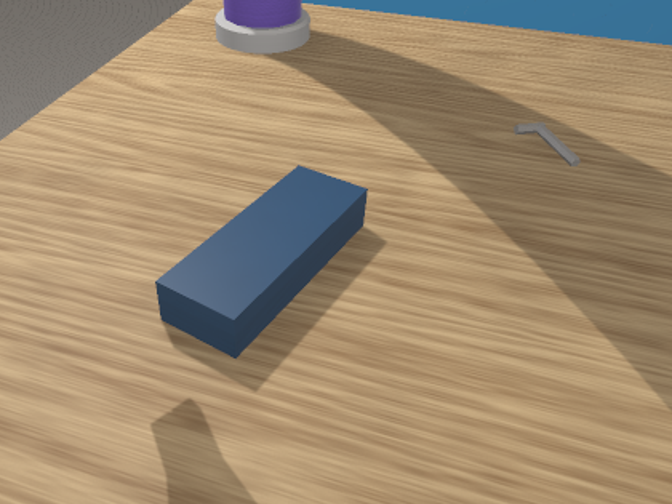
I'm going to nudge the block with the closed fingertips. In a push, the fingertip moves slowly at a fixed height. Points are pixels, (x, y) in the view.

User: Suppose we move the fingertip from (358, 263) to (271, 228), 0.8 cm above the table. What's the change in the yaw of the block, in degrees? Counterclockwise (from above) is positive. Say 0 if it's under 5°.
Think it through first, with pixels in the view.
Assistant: In the view, it goes mostly left.
The center of mass is at (271, 250). Projected to the push's height, it's at (271, 256).
The push's line passes above the center of mass.
Pushing left, above the center of mass, turns it counterclockwise.
Answer: 32
